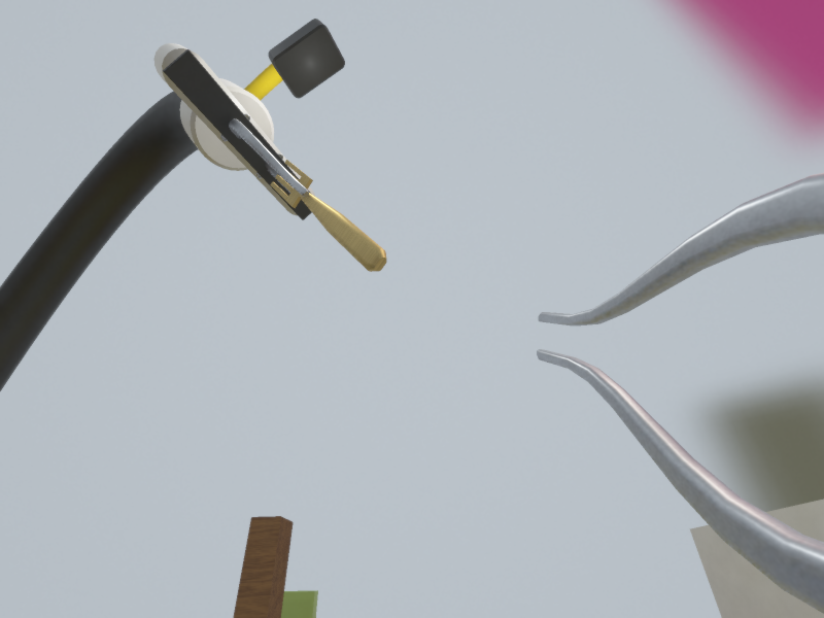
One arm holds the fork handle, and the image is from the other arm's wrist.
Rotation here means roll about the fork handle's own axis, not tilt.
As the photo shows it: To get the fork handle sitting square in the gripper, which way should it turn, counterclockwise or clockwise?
clockwise
